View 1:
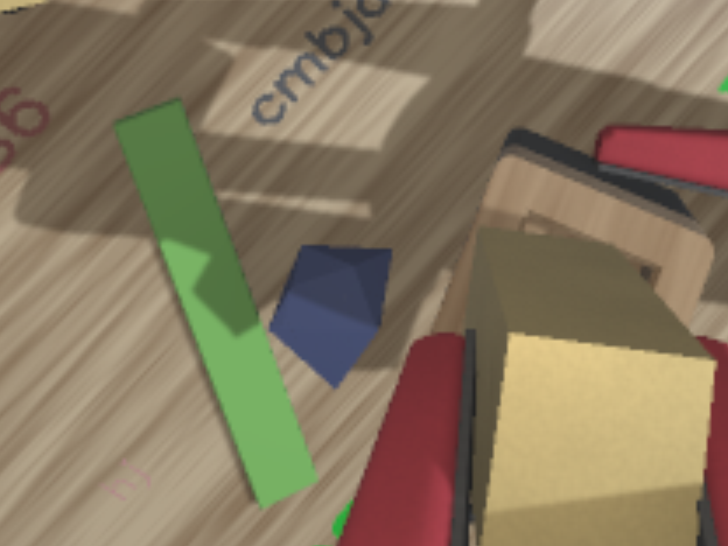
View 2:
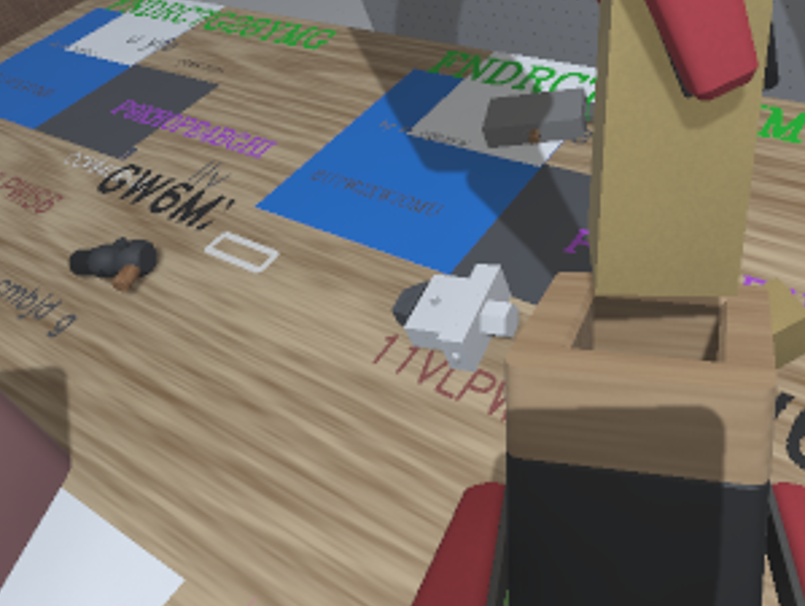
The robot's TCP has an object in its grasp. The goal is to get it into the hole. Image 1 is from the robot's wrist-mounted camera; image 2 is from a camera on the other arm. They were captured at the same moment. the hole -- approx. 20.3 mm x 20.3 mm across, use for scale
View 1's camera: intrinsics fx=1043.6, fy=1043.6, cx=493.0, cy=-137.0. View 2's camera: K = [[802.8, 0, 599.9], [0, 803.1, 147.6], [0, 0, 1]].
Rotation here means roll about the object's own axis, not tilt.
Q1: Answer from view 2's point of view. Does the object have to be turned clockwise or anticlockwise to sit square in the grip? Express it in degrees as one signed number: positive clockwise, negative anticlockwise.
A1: -8
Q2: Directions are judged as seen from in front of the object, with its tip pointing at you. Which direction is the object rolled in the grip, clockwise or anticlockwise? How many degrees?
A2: Anticlockwise, 8 degrees
